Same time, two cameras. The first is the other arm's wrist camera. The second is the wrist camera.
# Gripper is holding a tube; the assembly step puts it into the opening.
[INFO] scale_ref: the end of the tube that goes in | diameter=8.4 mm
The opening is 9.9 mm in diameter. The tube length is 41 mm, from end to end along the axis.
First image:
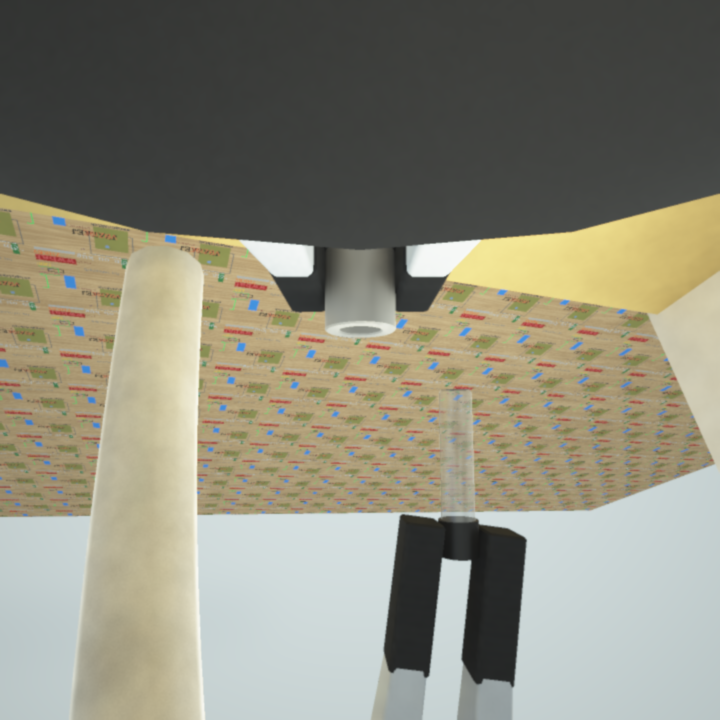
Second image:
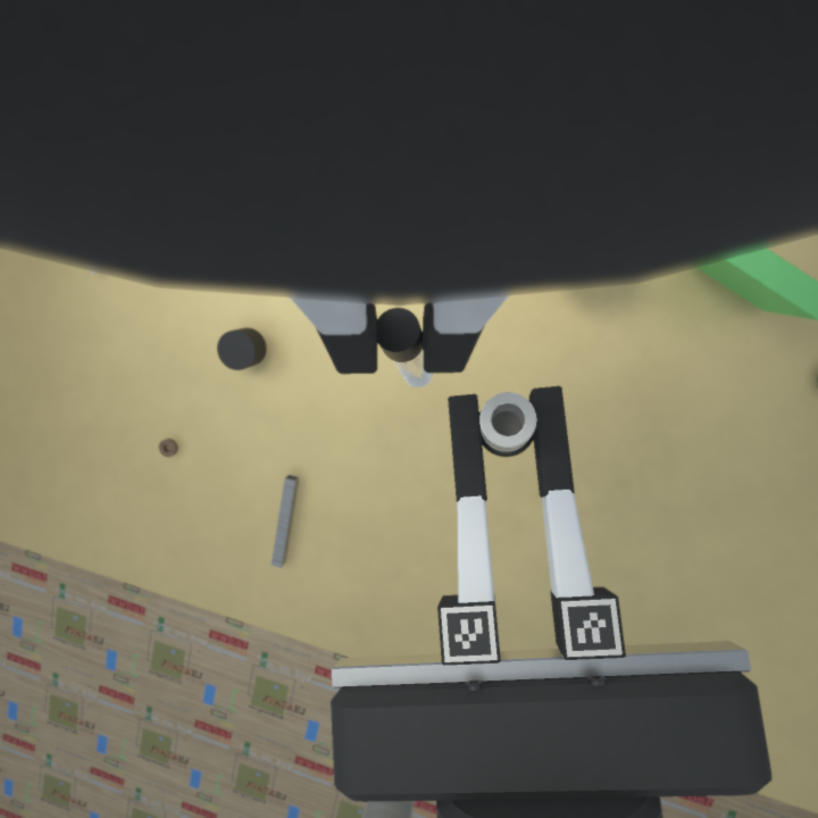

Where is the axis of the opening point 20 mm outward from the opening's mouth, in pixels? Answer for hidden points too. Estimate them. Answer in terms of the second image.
(510, 410)

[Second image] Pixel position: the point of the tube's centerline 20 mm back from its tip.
(409, 355)

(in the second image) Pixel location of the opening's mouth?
(508, 419)

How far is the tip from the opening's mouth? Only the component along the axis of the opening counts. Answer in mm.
12.7 mm

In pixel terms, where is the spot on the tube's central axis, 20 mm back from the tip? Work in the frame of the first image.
(456, 468)

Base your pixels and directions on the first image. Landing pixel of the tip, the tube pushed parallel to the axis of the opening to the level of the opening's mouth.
(453, 341)

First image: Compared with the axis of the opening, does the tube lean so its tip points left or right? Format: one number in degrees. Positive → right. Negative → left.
0

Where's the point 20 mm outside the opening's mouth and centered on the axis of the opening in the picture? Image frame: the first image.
(360, 416)

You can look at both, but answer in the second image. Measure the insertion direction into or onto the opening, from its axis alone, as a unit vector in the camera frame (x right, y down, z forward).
[0.13, 0.14, 0.98]

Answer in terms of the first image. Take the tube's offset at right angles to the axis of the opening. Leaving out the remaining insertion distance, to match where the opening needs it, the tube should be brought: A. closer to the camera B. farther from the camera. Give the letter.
A

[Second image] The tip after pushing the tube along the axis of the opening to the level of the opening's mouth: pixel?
(423, 382)

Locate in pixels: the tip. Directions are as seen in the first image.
(454, 389)

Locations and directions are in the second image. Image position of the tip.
(418, 373)

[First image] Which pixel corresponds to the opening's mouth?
(360, 330)

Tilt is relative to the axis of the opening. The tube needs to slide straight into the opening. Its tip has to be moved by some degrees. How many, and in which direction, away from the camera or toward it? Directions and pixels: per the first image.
2 degrees, away from the camera.

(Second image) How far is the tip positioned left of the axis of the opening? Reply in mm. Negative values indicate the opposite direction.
+25.4

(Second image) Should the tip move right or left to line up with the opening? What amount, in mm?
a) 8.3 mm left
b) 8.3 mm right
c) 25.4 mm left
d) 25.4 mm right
d
